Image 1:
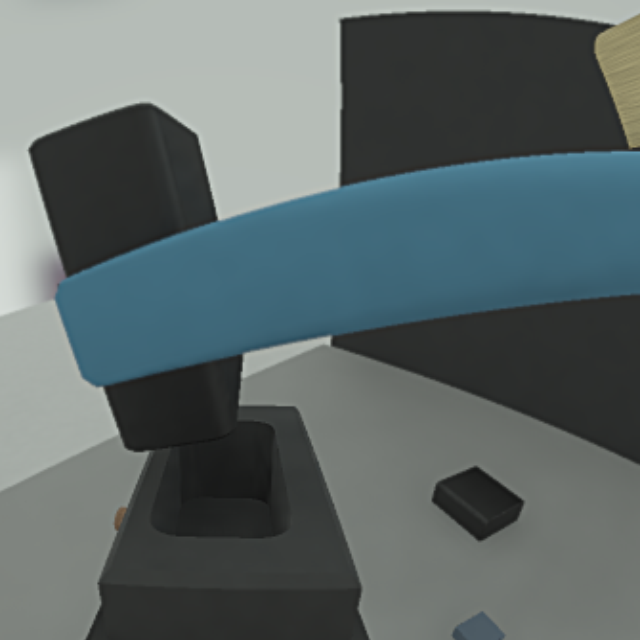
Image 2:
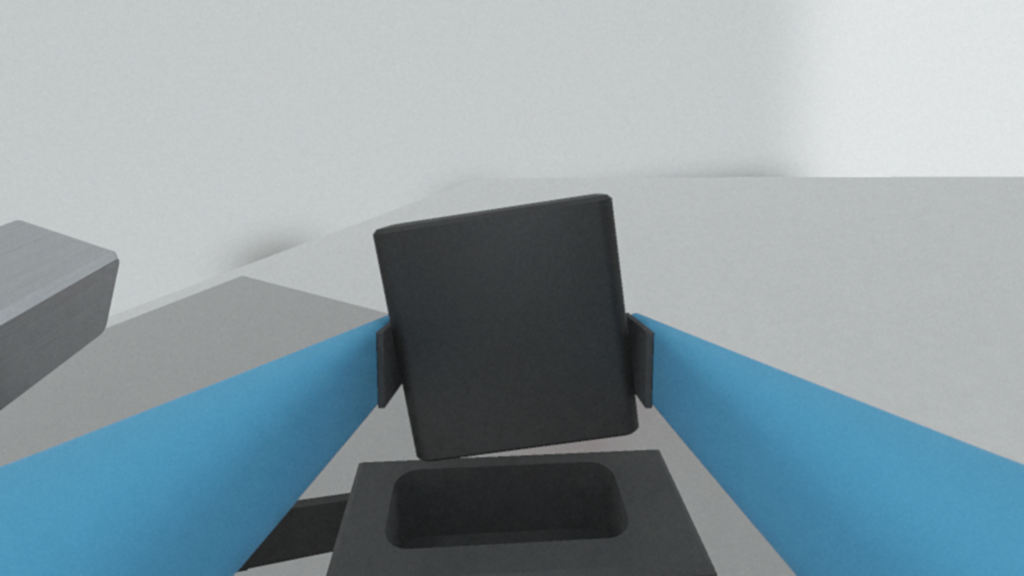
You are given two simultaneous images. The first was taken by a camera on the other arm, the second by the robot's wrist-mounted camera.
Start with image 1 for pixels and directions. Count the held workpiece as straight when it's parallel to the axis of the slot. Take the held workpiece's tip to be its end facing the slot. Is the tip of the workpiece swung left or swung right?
It's swung right.
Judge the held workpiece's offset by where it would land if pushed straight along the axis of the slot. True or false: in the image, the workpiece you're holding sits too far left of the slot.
True
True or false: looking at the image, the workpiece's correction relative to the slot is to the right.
True
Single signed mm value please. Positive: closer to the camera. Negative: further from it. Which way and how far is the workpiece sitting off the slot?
-6
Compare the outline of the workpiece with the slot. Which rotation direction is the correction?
Counterclockwise
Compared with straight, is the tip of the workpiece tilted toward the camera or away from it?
The tip is tilted 7° away from the camera.
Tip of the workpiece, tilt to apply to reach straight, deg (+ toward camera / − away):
7°
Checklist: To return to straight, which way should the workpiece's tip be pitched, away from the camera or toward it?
The tip should be pitched 7° toward the camera.
